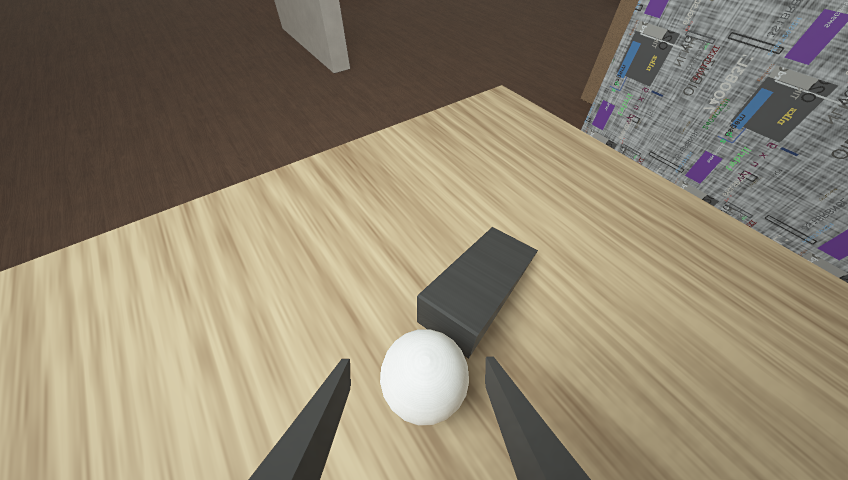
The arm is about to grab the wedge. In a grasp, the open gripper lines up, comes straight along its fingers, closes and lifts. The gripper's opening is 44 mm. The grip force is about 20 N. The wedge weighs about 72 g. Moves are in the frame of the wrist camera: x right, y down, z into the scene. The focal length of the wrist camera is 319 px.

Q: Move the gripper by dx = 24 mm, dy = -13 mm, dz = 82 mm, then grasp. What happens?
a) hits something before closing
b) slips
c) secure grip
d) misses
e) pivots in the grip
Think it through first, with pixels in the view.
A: Open fingertips: (423, 291) and (499, 290)
Their height above the table: 36 mm
Way in: a finger hits the wedge at (423, 301).
Answer: a

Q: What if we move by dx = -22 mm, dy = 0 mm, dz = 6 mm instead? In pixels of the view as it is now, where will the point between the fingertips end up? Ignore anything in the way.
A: (355, 364)

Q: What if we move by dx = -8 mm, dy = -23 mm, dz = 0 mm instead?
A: (393, 300)

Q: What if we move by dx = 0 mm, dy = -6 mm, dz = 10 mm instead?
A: (418, 344)

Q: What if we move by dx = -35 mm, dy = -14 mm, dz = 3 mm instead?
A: (313, 326)

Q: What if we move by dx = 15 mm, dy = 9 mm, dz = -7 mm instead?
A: (465, 410)

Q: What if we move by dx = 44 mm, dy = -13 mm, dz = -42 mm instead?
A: (639, 394)

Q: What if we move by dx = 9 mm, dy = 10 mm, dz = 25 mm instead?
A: (441, 371)

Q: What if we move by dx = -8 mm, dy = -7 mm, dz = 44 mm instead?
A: (403, 316)
